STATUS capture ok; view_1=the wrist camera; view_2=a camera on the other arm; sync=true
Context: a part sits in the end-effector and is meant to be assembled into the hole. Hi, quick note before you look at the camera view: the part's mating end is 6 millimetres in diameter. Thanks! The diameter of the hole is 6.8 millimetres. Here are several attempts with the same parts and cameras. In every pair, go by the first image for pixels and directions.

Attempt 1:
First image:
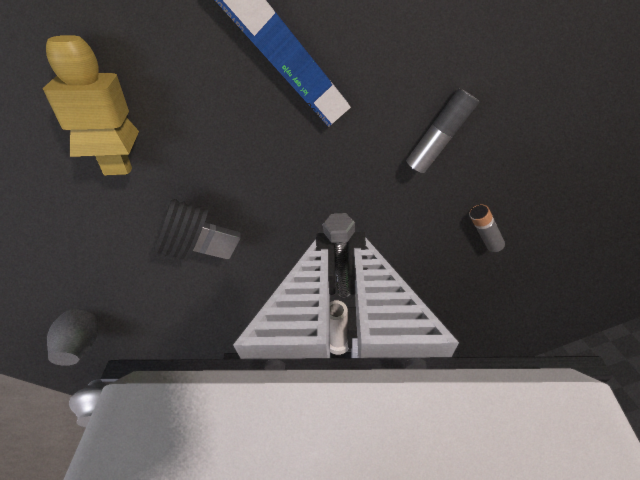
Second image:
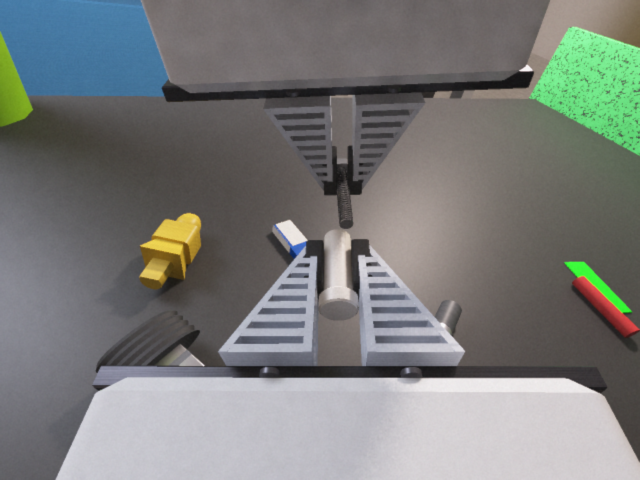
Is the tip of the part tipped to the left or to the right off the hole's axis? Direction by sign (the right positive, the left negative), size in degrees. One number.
+2.0
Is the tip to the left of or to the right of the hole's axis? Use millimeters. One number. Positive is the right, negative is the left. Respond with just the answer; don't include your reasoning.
+3.8
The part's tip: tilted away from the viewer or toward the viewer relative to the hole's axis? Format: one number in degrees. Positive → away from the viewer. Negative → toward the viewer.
-0.1
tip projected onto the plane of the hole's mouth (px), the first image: [344, 304]

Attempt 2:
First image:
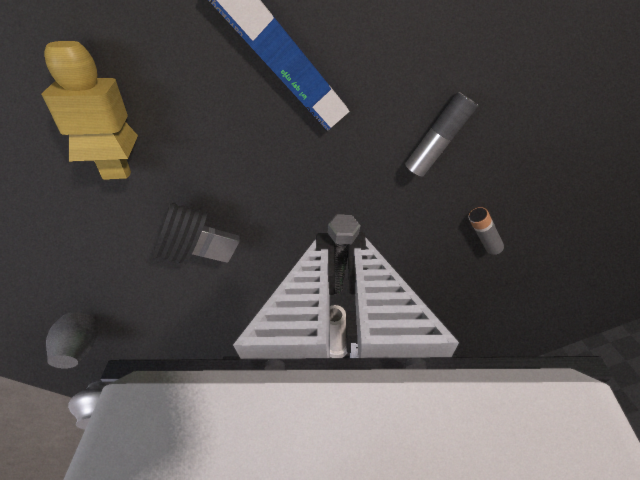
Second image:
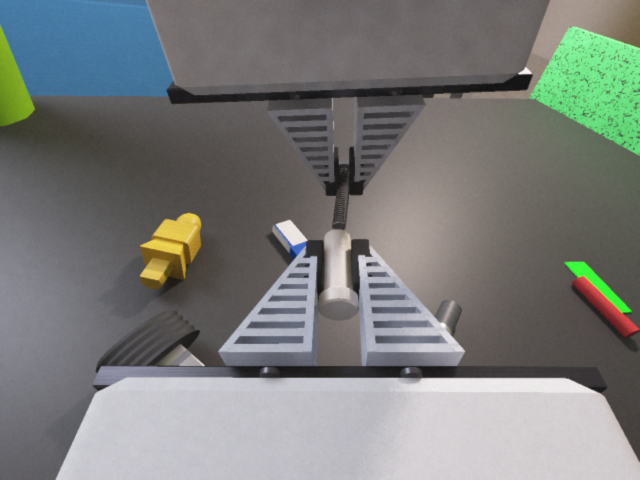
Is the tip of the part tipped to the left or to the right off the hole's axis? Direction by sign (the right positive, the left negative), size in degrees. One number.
-5.8
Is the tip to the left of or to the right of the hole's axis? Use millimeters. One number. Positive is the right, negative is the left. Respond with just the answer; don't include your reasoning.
+1.0
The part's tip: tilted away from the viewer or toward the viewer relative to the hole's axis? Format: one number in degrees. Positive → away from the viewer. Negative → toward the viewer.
+3.2
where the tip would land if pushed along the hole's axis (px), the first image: [336, 303]

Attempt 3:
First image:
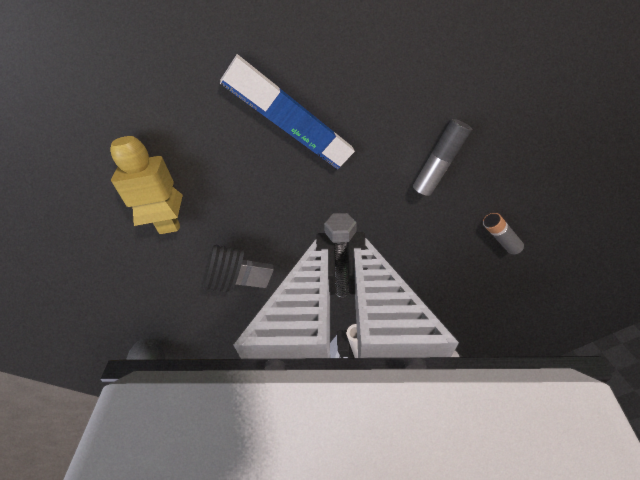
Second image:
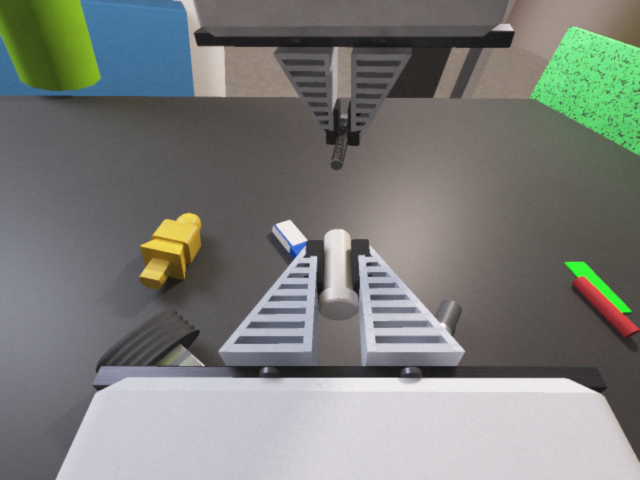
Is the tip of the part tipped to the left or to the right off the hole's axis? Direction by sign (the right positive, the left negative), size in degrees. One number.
-8.5
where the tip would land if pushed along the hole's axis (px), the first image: [356, 338]

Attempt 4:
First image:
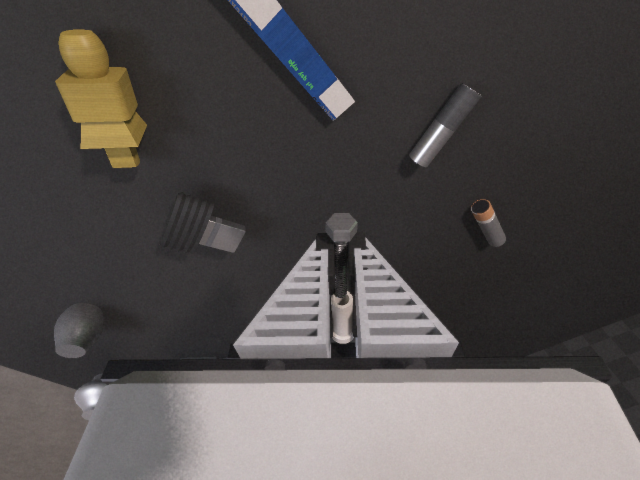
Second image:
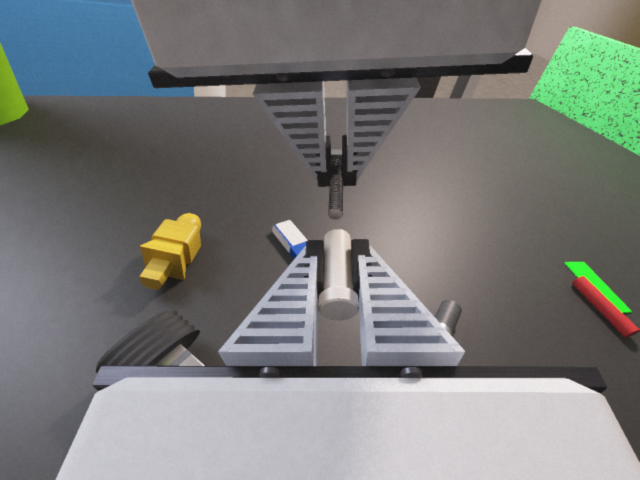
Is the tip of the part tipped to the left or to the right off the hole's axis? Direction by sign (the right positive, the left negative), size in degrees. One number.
-1.8
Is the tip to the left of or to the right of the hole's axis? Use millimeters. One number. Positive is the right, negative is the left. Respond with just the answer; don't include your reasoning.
-0.6
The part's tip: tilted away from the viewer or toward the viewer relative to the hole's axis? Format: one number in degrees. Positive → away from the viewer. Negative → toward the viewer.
-1.0
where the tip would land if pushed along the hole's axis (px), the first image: [340, 305]

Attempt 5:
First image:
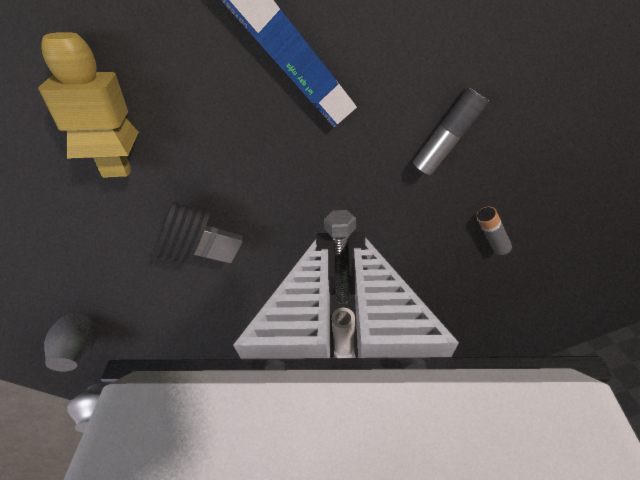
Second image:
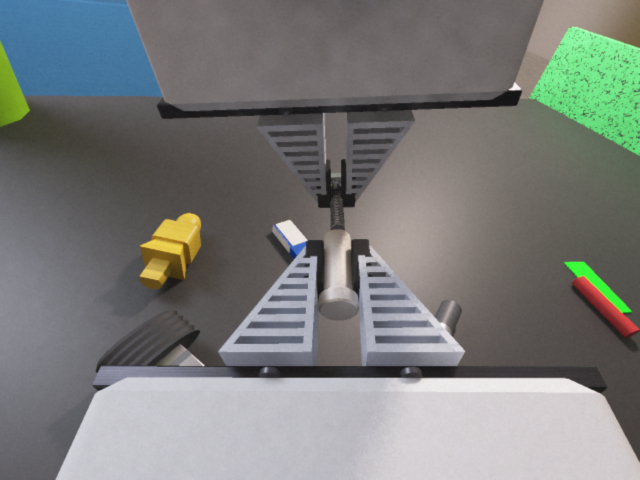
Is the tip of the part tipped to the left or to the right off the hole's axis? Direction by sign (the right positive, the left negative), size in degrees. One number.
+0.6
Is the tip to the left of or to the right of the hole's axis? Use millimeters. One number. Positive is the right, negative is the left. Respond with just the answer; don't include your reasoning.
+0.2
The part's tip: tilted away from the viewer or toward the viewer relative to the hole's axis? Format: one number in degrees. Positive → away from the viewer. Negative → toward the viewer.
-8.4
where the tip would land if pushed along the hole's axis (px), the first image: [343, 309]
